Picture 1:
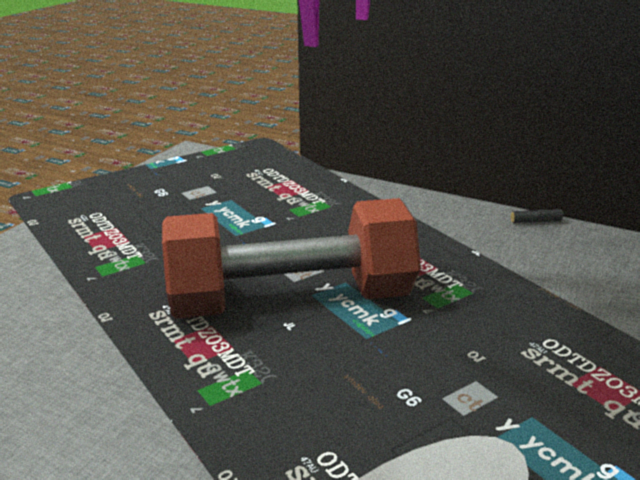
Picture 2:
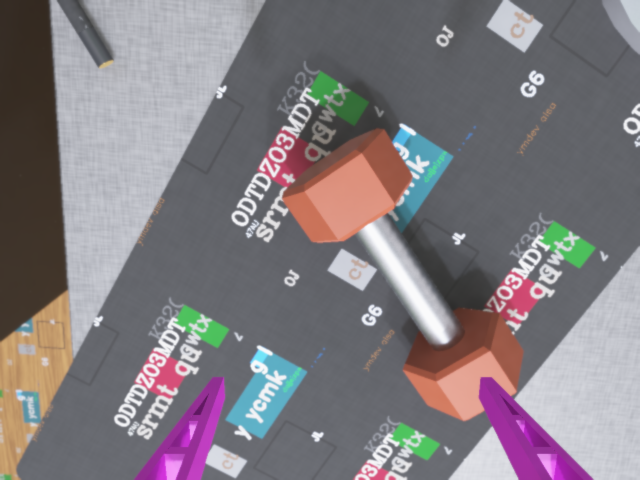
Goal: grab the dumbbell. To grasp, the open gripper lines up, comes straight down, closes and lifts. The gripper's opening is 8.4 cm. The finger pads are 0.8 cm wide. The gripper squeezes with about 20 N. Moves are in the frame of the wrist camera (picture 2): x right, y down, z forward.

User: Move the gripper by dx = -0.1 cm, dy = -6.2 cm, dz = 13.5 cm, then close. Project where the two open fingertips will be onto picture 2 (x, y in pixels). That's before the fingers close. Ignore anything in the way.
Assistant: [264, 216] and [407, 216]

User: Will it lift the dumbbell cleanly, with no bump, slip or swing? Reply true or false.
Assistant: false

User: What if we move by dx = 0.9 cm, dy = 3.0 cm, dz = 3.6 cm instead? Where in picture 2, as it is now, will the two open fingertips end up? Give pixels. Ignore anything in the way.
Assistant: [264, 436] and [475, 436]

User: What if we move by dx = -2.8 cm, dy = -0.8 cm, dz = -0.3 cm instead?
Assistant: [134, 365] and [394, 365]

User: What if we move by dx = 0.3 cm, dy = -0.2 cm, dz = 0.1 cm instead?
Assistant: [232, 380] and [486, 380]

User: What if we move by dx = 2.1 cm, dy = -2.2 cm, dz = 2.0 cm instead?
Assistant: [291, 311] and [519, 311]
